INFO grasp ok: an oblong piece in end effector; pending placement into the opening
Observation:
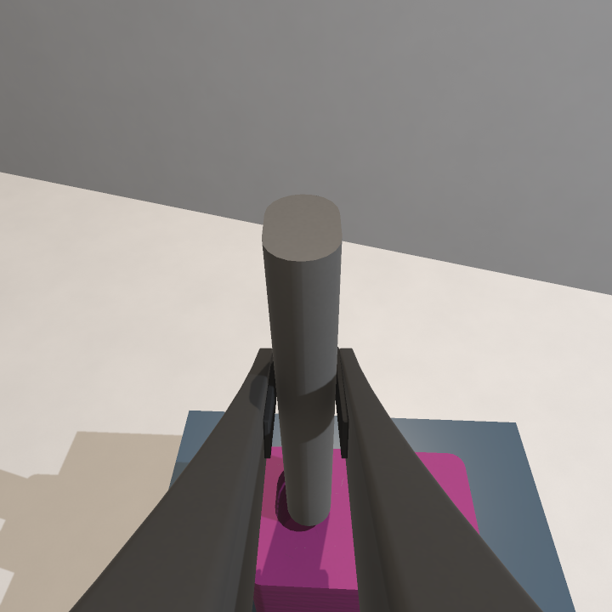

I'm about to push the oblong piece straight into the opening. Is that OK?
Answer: Not yet. Roll the oblong piece 3° clockwise, as seen from its upper end. Move the oblong piece 3 mm left. Then guide it straight in.
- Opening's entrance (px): (300, 495)
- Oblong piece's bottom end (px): (308, 493)
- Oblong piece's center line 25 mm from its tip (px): (307, 454)
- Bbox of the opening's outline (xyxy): [275, 463, 324, 531]
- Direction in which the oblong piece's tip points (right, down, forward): [0.02, 0.73, 0.69]
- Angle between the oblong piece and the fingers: 69°
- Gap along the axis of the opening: 3 mm
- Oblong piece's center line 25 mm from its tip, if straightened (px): (309, 454)
